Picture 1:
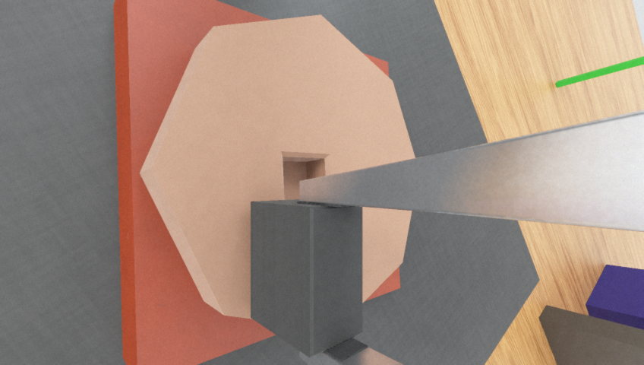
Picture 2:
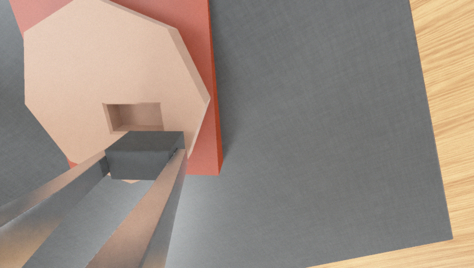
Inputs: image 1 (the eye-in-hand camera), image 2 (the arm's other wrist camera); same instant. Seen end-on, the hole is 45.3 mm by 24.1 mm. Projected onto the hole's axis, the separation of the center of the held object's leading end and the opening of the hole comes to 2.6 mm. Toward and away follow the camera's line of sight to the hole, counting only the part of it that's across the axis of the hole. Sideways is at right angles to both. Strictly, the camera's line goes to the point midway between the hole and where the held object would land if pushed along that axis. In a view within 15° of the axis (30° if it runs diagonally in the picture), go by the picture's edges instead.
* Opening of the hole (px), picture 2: [134, 119]
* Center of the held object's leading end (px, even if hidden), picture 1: [275, 254]
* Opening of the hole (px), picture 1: [309, 206]
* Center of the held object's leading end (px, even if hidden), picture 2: [158, 143]
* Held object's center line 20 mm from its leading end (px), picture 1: [305, 264]
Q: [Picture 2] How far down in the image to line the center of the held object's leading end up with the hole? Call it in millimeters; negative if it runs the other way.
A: -27.3
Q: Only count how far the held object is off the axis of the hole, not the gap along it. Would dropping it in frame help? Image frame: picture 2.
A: No
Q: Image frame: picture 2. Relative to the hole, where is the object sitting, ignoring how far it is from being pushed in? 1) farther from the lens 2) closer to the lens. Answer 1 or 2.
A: 2
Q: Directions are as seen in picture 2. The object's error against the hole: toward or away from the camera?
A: Toward
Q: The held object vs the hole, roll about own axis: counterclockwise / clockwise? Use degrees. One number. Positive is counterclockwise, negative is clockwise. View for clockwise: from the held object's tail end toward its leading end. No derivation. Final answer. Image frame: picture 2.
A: -1
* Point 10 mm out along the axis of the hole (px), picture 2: [128, 123]
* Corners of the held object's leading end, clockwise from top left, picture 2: [131, 131], [182, 131], [185, 155], [135, 154]
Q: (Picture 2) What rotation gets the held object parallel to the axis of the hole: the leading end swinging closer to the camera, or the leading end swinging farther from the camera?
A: Closer
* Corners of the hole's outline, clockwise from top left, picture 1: [285, 156], [327, 157], [331, 252], [289, 261]
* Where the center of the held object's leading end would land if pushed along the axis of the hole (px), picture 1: [272, 253]
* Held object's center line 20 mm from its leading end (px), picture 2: [149, 154]
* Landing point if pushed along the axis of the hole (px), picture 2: [159, 142]
